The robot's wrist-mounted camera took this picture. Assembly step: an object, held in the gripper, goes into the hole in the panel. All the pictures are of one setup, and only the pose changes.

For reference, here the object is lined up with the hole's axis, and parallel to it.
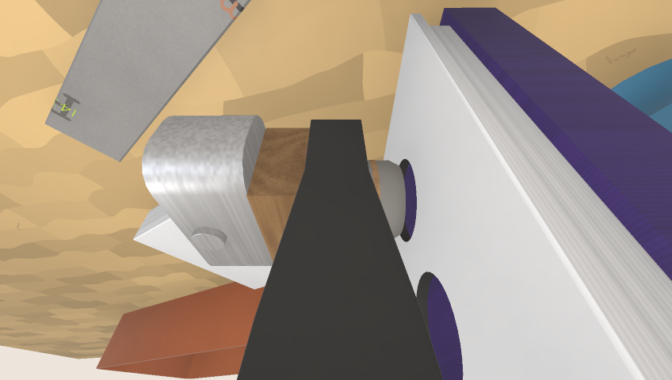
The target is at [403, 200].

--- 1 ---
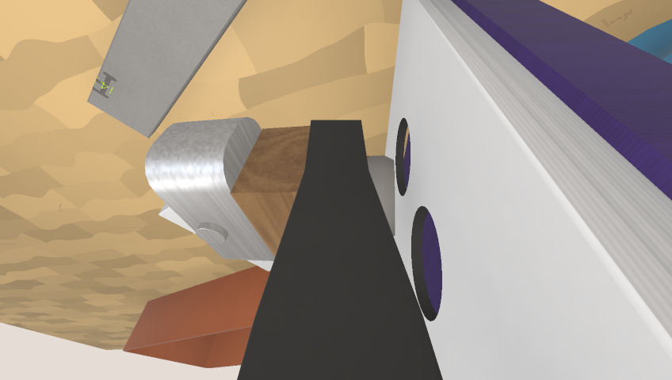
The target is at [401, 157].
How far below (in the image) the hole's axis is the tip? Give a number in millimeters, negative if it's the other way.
12.4
